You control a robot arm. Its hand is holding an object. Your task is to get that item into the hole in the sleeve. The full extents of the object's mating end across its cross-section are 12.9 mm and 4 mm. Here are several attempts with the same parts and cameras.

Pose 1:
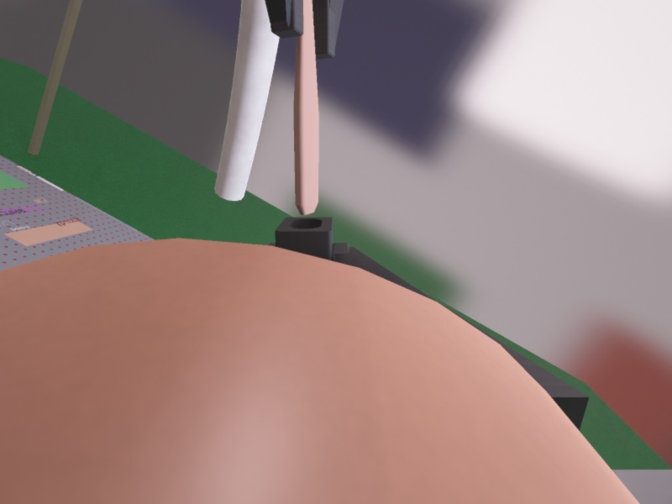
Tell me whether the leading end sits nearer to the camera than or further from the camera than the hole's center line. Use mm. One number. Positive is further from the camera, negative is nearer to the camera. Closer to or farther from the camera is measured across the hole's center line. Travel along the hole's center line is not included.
5.2
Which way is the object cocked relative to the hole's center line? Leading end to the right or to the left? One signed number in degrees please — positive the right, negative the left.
-1
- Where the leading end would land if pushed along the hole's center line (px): [307, 220]
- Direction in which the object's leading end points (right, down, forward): [-0.02, 0.95, 0.30]
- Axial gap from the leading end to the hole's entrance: 3.0 mm

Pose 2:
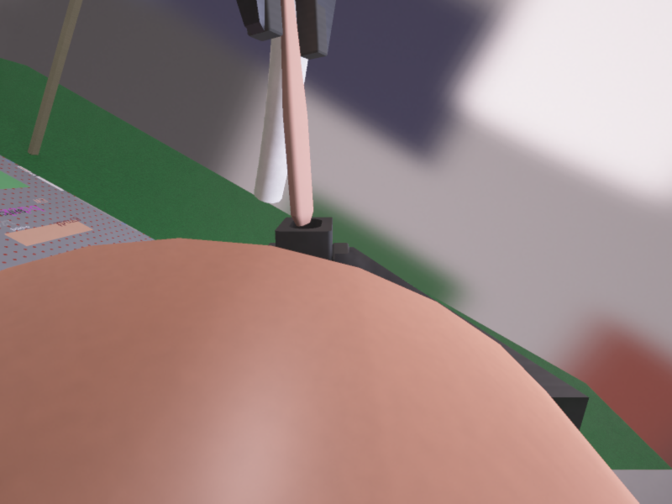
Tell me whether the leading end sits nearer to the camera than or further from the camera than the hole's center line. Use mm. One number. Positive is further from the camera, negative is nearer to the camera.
-4.7
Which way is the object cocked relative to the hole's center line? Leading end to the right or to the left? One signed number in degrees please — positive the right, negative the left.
3
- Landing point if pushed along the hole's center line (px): [303, 225]
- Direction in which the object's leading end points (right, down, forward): [0.04, 0.96, 0.27]
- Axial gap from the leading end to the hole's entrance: 0.7 mm

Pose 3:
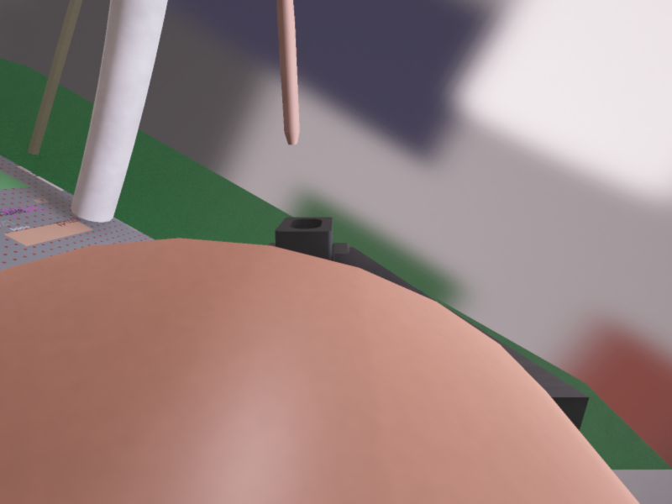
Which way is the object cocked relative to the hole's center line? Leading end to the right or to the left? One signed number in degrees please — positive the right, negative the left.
1
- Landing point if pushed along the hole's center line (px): [295, 223]
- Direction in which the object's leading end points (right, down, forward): [0.01, 0.93, 0.38]
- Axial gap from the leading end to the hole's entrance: 28.2 mm

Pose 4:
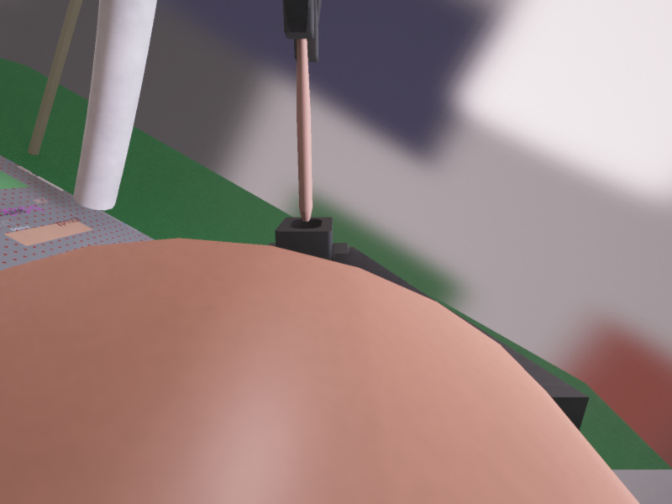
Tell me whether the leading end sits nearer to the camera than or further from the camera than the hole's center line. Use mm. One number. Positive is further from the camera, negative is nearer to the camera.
0.0
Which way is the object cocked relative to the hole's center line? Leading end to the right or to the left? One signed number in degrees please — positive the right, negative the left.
0
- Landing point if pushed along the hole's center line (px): [306, 223]
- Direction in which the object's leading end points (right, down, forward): [0.00, 0.96, 0.27]
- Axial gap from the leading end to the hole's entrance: 1.4 mm

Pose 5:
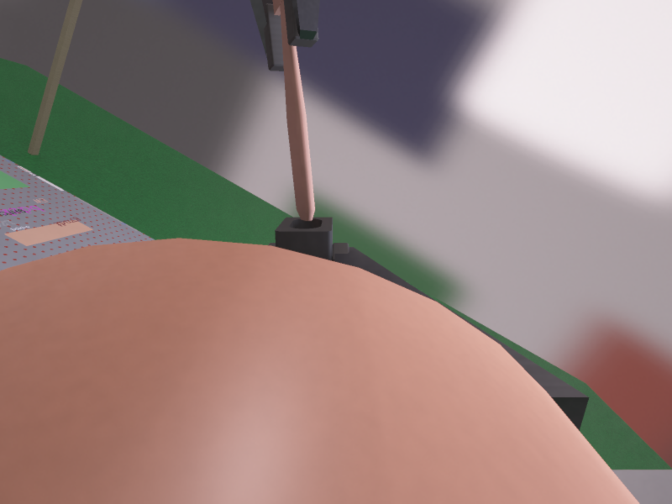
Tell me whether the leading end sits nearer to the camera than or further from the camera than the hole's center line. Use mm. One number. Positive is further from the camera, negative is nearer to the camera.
2.8
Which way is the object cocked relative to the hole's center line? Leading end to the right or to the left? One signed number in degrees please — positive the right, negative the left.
4
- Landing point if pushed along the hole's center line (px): [306, 221]
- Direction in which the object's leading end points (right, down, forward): [0.08, 0.97, 0.22]
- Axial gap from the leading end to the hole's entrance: 0.8 mm

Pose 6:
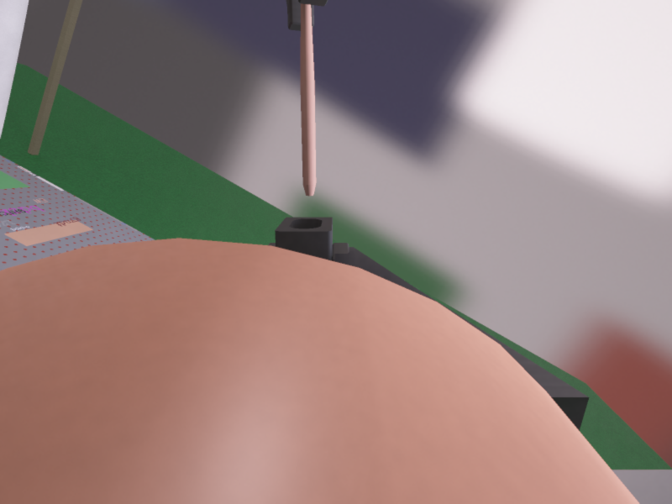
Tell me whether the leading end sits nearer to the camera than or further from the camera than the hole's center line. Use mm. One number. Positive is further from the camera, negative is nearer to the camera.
-2.4
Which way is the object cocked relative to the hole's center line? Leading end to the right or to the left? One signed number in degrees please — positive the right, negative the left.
0
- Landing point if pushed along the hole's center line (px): [310, 224]
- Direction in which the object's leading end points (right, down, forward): [0.00, 0.97, 0.26]
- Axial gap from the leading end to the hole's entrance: 10.8 mm

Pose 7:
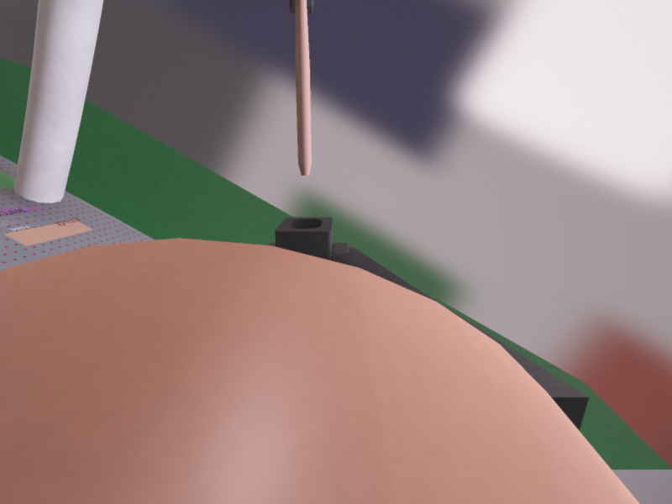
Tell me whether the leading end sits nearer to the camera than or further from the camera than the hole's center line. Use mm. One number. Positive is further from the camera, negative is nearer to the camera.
1.8
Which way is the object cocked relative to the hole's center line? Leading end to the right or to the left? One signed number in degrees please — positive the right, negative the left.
0
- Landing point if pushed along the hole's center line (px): [306, 222]
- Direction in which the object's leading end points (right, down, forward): [0.00, 0.96, 0.27]
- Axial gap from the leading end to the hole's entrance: 17.5 mm

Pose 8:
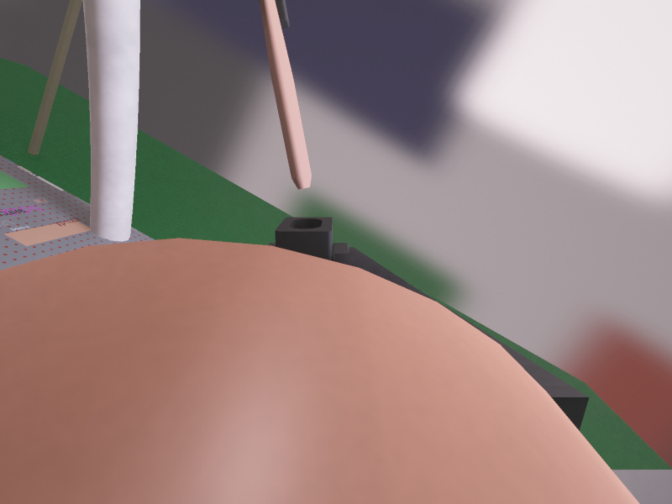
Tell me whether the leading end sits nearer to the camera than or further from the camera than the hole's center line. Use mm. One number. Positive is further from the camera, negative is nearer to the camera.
-3.4
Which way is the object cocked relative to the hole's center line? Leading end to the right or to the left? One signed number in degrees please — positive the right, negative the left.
10
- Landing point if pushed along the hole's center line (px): [305, 225]
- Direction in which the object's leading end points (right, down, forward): [0.17, 0.96, 0.22]
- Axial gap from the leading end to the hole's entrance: 13.2 mm
